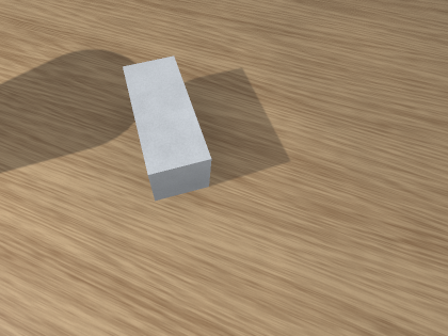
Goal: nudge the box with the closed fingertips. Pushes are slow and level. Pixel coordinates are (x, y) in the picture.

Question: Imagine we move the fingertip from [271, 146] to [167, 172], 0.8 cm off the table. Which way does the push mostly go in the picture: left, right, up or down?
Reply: left

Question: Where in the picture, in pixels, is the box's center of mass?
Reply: [164, 125]

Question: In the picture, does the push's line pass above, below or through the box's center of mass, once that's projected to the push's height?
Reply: Below it

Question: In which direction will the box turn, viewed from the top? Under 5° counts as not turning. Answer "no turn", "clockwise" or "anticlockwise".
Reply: clockwise
